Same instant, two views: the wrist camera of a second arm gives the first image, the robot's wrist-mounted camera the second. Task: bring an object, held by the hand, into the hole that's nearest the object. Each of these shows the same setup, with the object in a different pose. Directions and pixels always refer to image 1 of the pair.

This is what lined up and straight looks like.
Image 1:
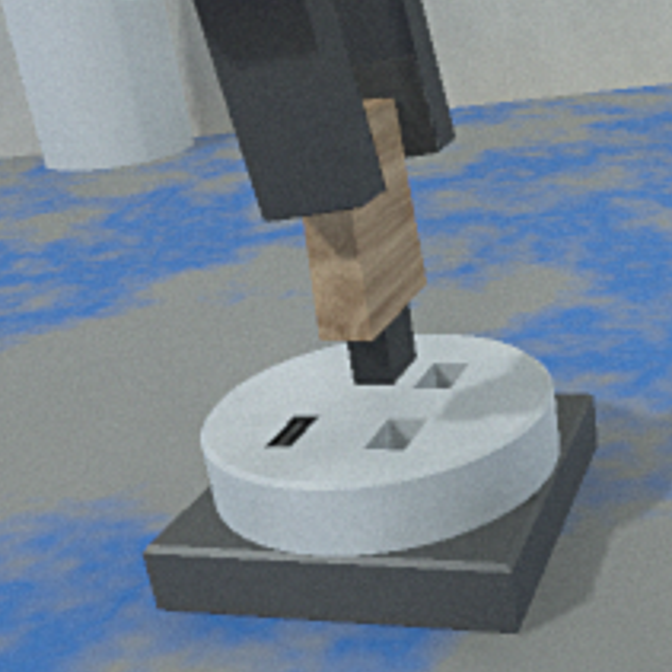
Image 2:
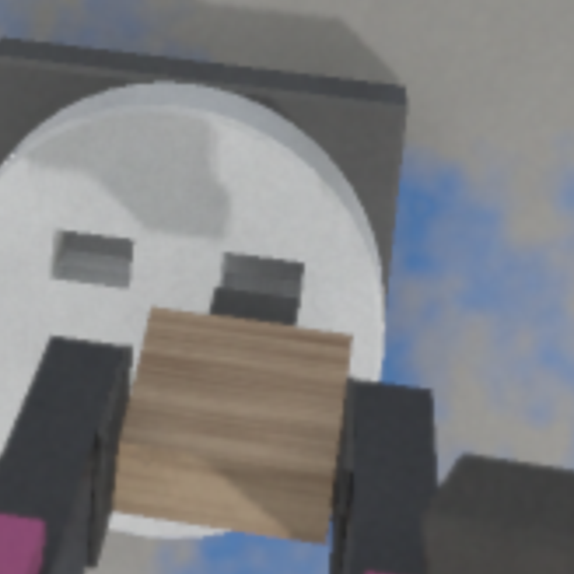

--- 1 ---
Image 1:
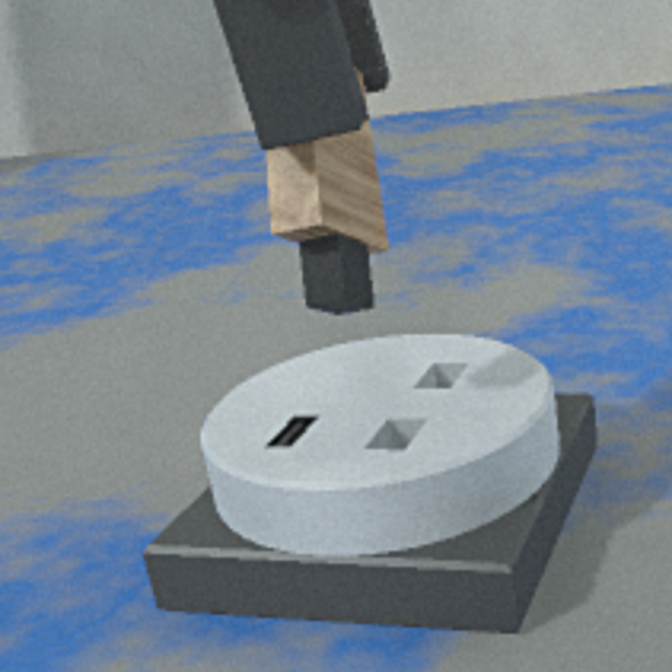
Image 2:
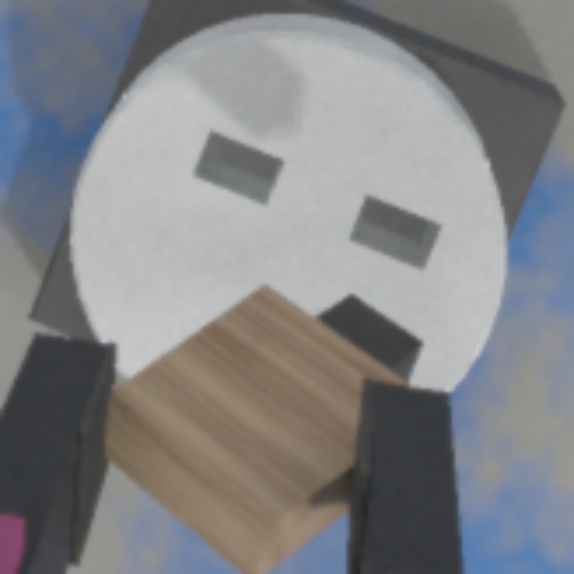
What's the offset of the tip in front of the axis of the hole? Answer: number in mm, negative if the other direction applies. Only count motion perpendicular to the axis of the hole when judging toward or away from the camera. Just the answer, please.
-3

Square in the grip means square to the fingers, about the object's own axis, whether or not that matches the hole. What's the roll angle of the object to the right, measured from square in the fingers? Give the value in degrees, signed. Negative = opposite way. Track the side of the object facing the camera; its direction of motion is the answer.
-14

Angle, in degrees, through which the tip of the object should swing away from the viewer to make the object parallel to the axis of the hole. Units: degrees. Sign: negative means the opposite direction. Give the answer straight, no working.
+29

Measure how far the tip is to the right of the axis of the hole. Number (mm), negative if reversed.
-6

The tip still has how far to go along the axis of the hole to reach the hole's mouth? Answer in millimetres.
23 mm

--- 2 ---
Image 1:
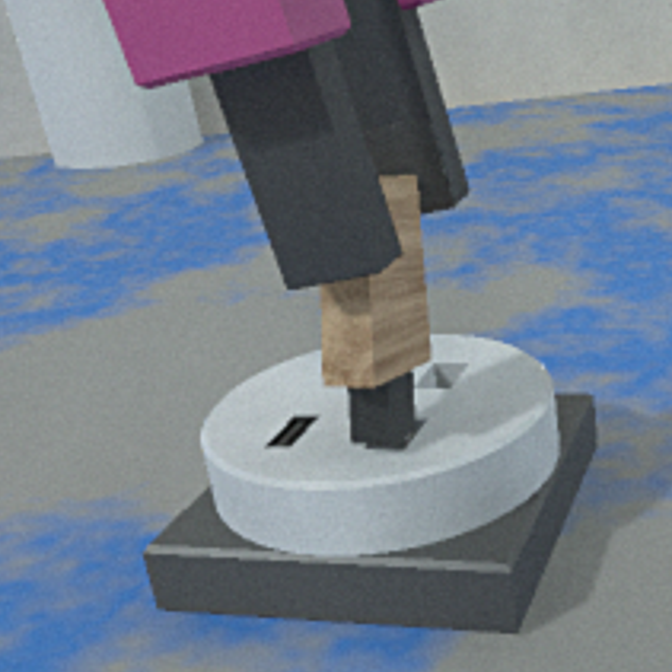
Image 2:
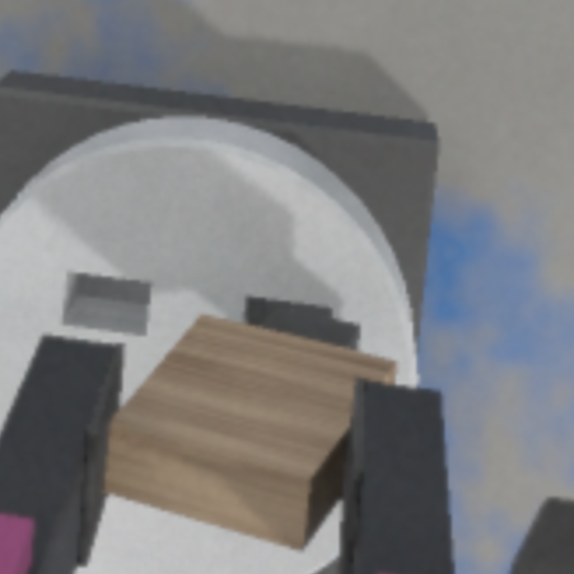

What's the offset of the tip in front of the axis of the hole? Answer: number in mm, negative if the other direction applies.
+4

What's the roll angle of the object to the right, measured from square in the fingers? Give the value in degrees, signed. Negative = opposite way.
0

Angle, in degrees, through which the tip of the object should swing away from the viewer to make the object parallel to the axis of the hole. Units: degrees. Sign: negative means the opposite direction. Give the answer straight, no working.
+13

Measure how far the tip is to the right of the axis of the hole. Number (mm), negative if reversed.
-2

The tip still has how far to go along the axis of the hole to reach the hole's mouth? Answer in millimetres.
1 mm

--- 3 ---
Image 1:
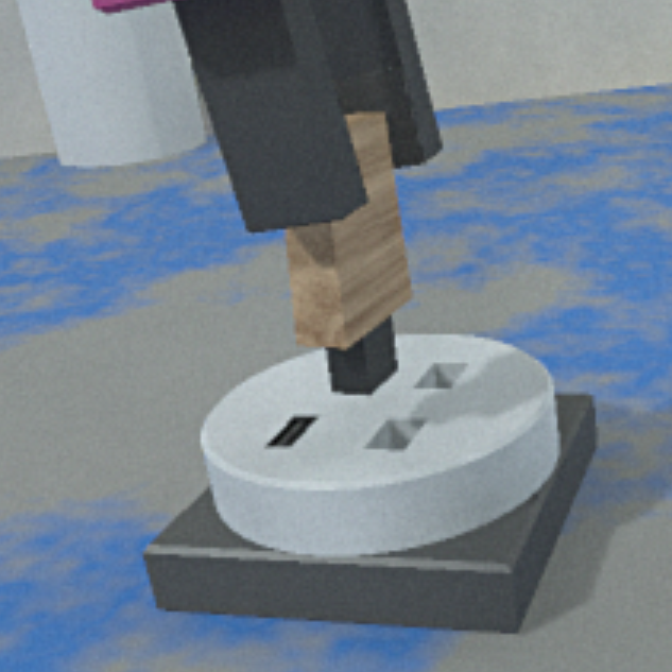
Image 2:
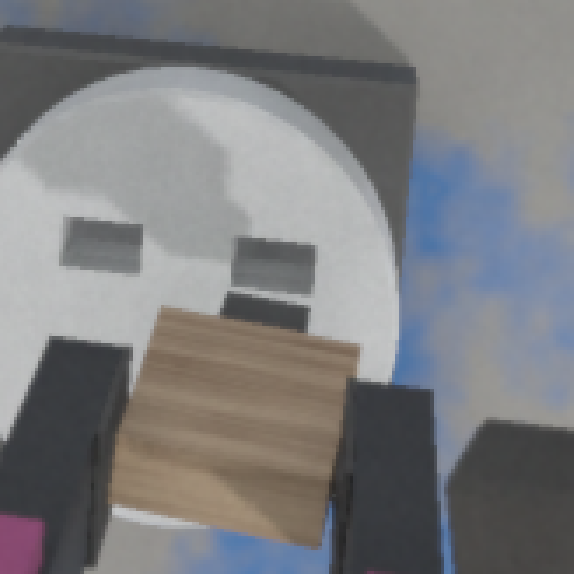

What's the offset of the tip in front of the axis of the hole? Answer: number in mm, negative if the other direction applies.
-2

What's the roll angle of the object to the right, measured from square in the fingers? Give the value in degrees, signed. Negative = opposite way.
-2

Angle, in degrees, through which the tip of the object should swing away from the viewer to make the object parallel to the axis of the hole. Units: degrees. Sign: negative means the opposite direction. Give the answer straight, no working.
+2

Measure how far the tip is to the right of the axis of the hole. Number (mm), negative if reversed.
-4

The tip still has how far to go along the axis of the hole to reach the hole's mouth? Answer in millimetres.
10 mm

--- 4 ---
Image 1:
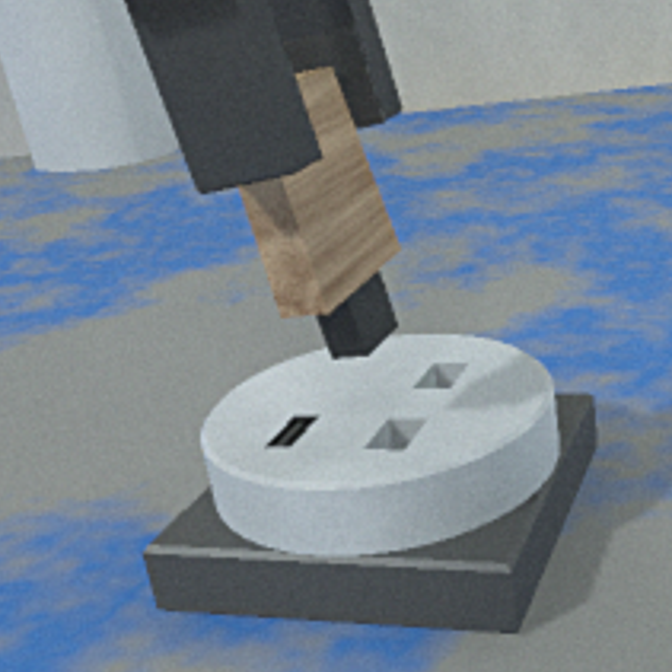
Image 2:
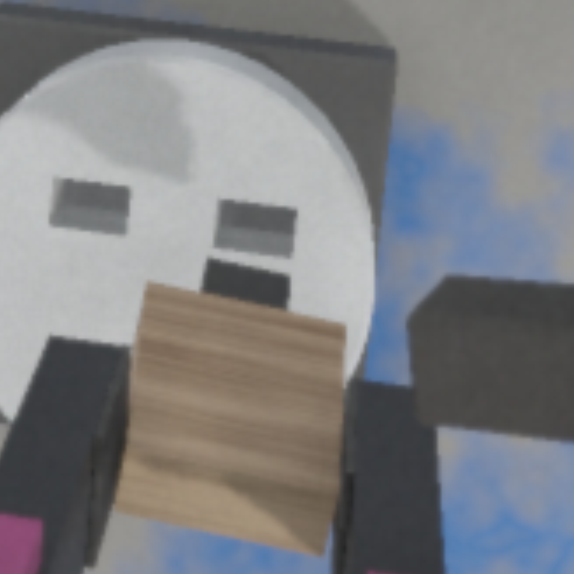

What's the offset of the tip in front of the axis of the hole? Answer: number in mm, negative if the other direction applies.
-1

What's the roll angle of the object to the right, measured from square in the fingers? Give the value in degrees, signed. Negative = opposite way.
-6

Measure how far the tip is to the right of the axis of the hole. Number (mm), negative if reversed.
-2

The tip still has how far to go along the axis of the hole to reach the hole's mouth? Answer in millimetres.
17 mm
